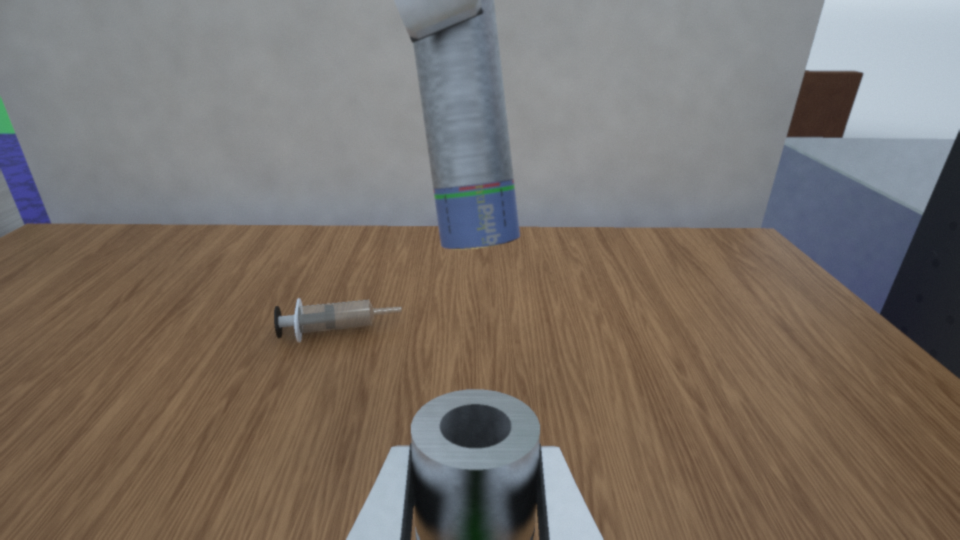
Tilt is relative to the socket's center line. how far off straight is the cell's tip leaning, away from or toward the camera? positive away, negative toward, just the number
-9°

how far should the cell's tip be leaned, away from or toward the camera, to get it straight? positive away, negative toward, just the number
+9°

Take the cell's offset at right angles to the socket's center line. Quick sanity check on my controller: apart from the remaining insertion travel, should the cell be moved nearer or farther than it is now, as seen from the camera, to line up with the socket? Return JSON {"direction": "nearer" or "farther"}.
{"direction": "farther"}

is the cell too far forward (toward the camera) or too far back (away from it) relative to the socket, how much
too far forward, 1.5 mm

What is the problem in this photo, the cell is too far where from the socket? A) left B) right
B

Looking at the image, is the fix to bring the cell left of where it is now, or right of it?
The fix is to bring it left.

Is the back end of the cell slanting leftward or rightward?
It slants leftward.

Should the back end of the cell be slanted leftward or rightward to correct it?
It should be slanted rightward.
